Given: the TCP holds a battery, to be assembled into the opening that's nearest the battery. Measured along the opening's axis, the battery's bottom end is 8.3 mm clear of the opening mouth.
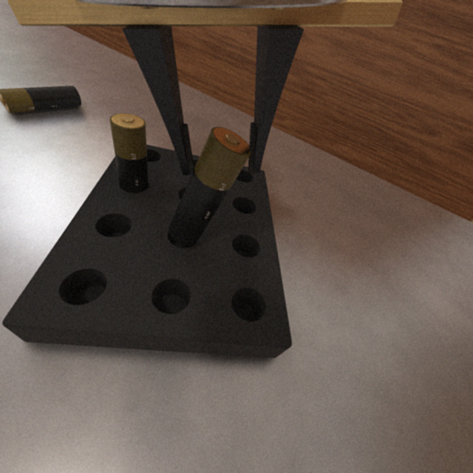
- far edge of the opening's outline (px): (184,224)
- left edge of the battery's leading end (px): (168,228)
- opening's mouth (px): (183,235)
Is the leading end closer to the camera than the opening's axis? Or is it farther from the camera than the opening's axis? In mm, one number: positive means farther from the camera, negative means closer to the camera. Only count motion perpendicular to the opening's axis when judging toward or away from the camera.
-4.4
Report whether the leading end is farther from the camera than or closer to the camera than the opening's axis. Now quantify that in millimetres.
closer, 4.4 mm
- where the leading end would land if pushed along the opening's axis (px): (183,240)
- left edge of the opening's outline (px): (167,233)
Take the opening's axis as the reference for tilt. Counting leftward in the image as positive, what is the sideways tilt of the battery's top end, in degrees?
-14°
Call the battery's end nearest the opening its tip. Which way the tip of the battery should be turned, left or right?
It should be turned to the right.
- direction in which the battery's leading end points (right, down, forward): [-0.47, 0.60, 0.65]
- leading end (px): (184,232)
